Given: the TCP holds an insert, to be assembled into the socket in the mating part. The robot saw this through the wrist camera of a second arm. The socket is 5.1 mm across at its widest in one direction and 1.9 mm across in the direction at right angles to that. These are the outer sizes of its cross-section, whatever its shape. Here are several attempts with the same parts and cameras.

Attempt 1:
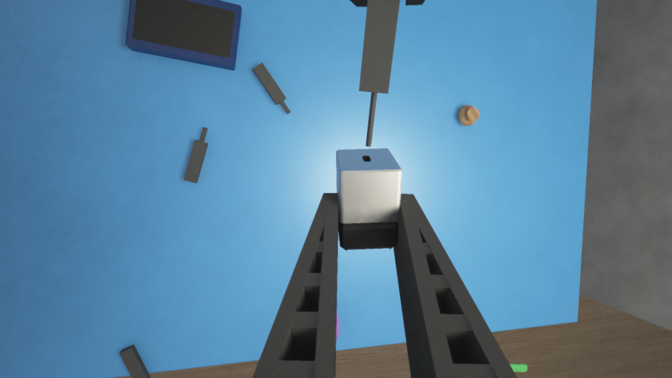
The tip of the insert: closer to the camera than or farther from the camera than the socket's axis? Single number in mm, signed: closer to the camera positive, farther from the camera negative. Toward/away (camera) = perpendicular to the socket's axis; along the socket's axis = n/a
3

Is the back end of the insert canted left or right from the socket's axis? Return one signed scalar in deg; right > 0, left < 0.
5

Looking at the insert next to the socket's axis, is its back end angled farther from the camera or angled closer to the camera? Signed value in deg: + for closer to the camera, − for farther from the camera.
-3

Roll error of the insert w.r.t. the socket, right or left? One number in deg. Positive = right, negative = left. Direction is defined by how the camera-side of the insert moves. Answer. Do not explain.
-12

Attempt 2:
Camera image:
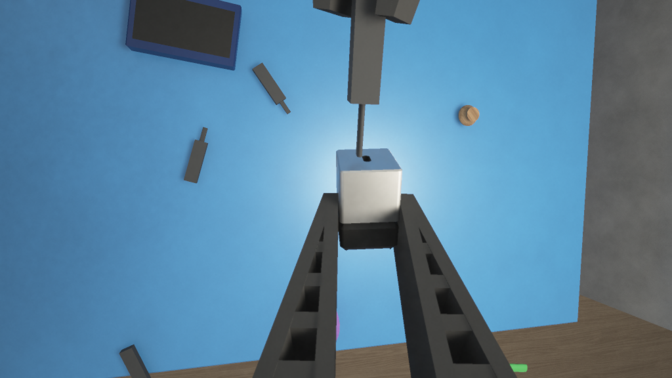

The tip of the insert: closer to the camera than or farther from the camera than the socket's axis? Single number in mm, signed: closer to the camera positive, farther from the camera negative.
3

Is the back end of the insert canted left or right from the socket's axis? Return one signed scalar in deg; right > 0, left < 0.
3

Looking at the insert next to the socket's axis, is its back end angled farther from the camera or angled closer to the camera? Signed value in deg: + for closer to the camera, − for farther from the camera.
-5

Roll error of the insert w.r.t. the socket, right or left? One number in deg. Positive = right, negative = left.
0

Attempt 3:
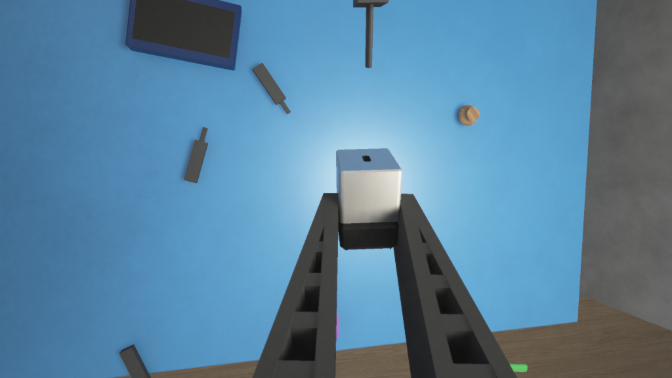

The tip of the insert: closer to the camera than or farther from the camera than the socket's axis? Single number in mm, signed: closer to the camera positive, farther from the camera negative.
0

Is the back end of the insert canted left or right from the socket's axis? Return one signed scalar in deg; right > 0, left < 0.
0

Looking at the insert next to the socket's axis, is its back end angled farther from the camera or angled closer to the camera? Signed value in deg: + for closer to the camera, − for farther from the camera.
0

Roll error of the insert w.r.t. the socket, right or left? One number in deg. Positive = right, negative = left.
0

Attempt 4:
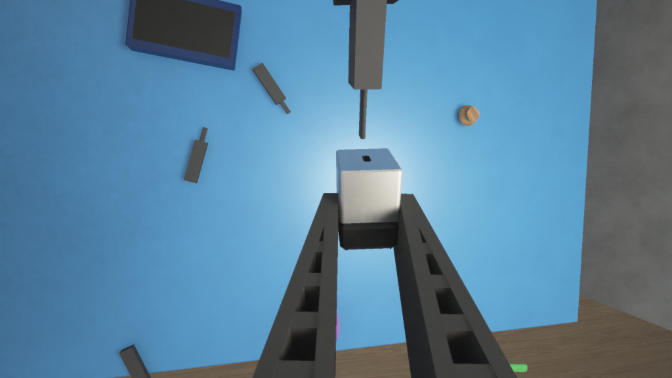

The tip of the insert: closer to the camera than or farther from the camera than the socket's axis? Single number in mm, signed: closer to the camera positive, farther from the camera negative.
-3

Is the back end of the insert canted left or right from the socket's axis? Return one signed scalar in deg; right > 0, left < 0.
1

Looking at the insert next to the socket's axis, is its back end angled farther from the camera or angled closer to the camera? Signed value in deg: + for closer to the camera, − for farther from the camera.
2

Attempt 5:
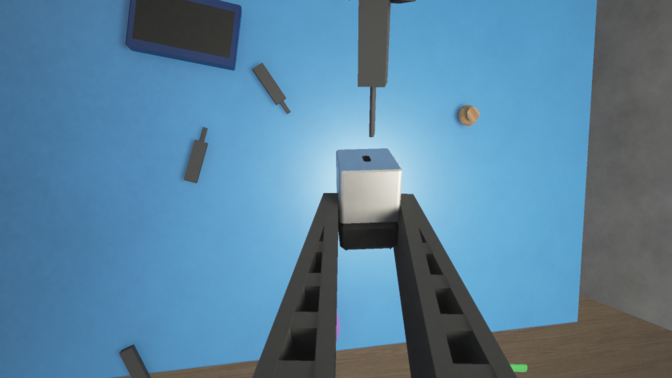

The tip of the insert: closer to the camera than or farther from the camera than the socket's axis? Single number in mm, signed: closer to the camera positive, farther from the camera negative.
-4

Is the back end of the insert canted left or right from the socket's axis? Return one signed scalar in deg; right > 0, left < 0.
0

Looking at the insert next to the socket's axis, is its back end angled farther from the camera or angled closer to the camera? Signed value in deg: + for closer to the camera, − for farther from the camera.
0

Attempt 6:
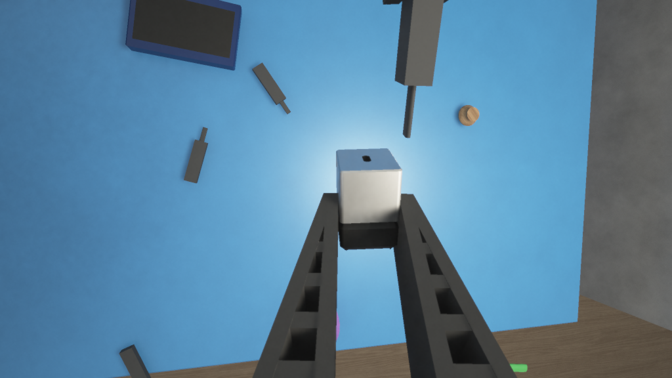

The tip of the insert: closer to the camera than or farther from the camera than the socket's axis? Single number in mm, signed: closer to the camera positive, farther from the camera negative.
-2

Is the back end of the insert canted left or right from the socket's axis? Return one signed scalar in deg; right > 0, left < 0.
3

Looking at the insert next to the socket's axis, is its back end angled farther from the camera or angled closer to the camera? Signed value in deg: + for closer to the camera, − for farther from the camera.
-1

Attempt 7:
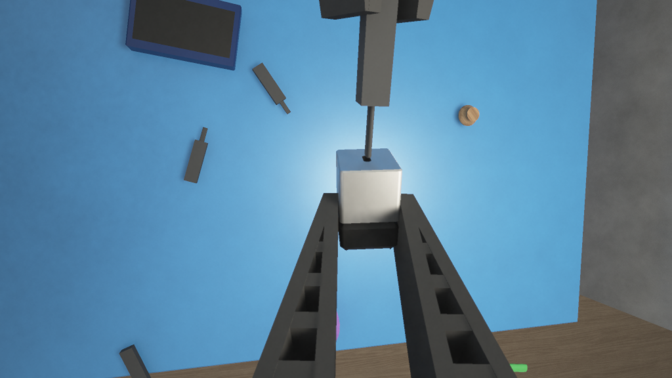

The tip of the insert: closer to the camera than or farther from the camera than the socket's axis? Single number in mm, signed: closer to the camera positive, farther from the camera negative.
2

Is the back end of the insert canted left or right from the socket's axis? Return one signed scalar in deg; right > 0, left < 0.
3

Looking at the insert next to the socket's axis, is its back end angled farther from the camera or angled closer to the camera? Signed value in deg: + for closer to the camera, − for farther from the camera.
-4

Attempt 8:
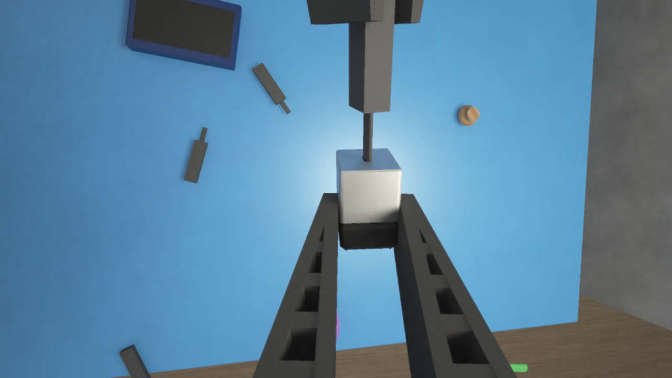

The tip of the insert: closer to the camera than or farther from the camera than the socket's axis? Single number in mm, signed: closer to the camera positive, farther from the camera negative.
1

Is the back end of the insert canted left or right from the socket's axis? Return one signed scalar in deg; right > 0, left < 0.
0

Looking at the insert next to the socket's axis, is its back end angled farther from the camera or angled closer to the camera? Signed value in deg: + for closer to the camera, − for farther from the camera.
0
